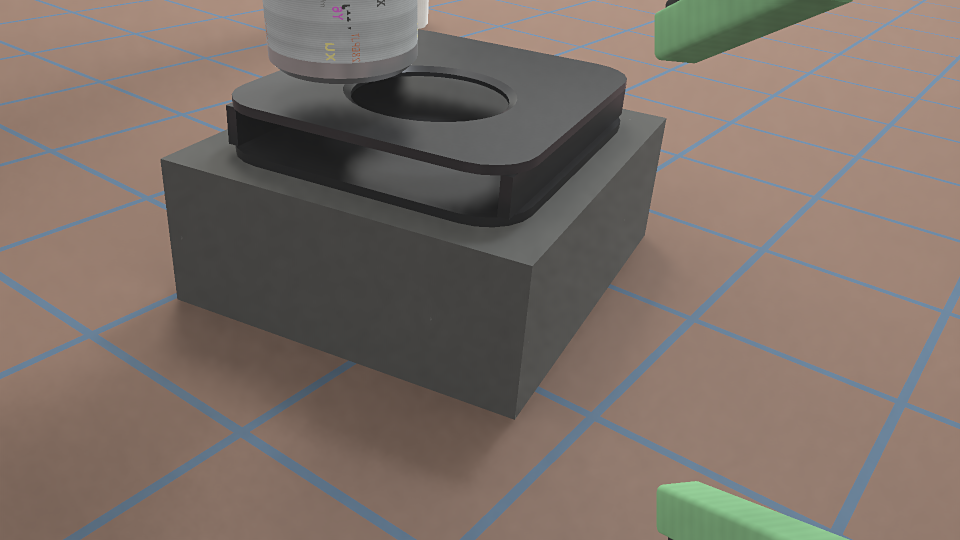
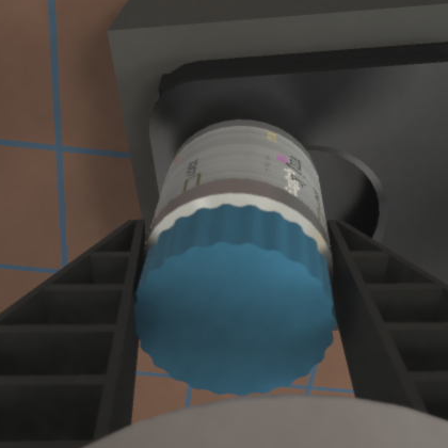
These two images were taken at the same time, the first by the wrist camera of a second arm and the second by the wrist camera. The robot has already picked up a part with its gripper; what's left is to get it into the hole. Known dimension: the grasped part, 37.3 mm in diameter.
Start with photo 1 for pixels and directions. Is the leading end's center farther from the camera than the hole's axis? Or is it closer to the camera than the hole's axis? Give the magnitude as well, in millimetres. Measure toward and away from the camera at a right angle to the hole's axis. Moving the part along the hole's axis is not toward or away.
5.0 mm closer
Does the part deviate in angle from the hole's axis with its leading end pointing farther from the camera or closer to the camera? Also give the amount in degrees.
2 deg farther
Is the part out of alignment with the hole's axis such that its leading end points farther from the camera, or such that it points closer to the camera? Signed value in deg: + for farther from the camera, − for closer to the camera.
2
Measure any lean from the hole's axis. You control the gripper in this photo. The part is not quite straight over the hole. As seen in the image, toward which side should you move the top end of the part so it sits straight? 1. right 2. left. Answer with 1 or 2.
1
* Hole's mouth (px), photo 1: (430, 91)
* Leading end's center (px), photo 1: (344, 61)
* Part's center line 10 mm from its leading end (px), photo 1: (342, 22)
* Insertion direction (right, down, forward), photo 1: [-0.07, 0.87, 0.49]
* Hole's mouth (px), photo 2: (302, 222)
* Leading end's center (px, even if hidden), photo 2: (242, 187)
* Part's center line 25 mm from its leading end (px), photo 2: (238, 244)
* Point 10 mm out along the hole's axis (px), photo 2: (306, 243)
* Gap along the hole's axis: 8.6 mm
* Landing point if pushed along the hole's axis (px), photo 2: (241, 171)
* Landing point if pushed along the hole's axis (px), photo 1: (344, 94)
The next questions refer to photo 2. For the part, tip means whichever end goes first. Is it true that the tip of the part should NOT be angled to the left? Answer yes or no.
no
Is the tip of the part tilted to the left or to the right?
The tip is tilted to the right.
